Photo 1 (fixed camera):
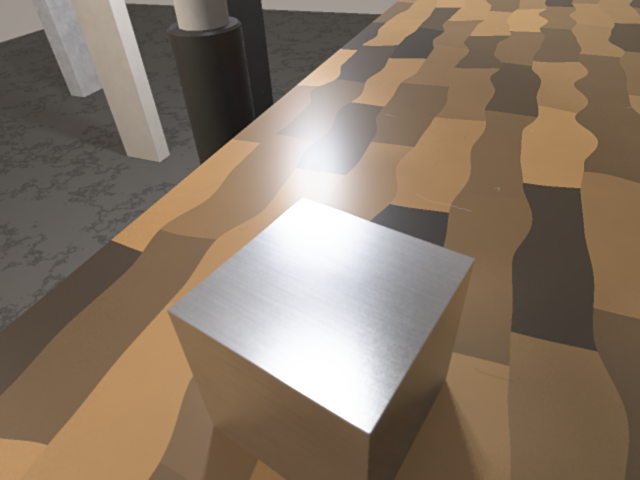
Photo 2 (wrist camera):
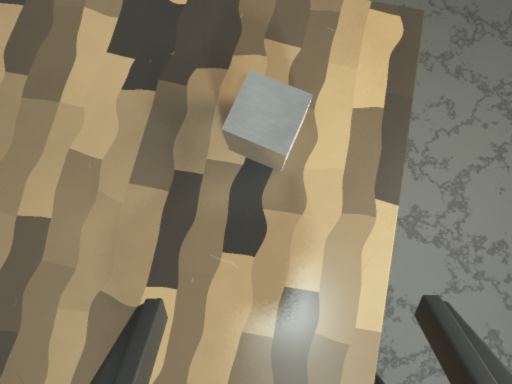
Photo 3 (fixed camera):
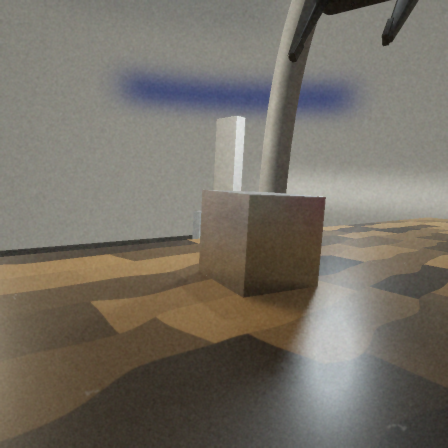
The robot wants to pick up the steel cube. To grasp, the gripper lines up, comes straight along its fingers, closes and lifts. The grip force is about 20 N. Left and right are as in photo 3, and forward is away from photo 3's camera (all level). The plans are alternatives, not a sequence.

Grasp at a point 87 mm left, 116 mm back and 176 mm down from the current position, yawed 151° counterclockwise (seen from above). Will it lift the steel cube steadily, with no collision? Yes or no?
No

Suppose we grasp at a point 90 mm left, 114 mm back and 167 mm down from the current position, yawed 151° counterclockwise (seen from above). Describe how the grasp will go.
It swings in the fingers, since they grip too far from its center of mass.
